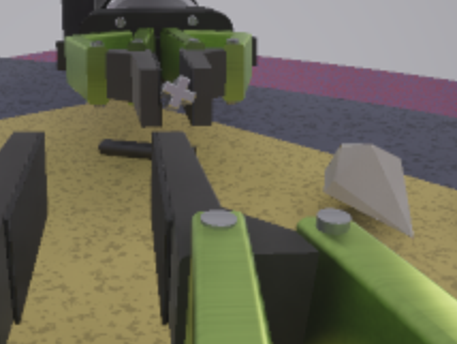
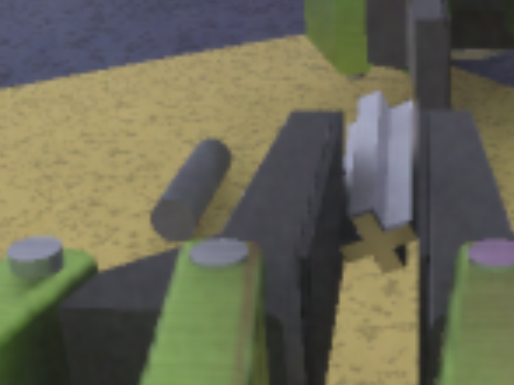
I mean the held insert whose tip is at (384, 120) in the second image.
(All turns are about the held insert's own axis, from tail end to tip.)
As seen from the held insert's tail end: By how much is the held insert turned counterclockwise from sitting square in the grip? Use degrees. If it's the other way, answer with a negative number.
+24
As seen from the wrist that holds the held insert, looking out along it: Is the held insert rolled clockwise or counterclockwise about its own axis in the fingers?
Counterclockwise
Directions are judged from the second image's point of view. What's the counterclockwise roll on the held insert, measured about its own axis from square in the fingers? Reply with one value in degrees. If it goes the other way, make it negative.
+24
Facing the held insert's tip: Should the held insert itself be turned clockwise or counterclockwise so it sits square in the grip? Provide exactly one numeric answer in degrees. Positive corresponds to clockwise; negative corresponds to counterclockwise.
-24
